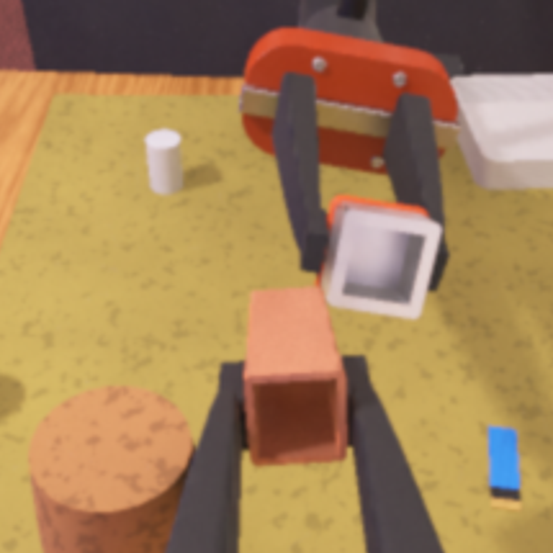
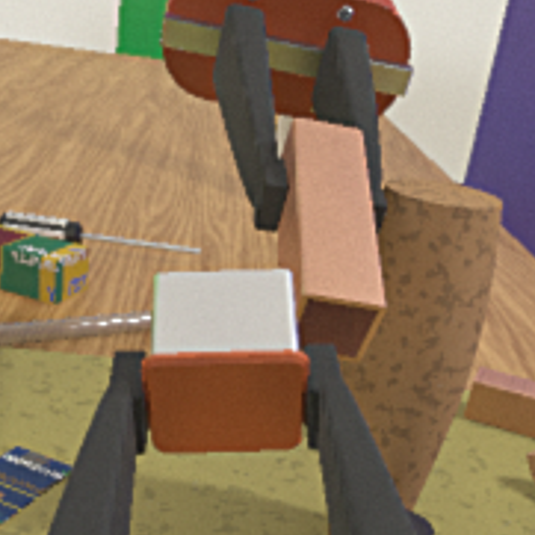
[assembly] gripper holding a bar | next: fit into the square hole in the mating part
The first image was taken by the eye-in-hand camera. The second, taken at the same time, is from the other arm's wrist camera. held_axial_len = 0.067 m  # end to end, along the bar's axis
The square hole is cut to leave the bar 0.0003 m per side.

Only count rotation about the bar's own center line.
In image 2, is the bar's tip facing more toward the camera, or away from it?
toward
